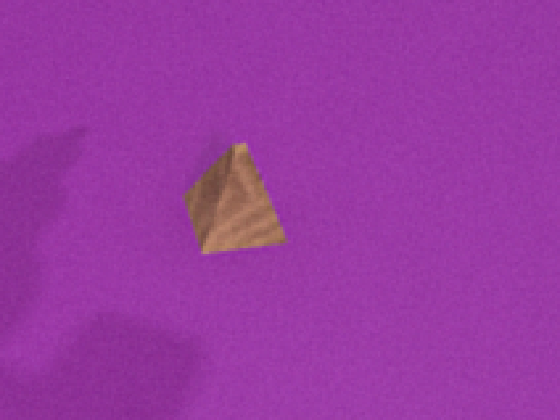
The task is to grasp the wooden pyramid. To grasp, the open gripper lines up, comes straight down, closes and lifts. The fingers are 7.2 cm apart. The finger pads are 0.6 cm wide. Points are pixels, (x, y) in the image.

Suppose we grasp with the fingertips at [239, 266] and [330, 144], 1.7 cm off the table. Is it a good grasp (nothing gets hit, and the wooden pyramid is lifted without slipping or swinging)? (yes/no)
no
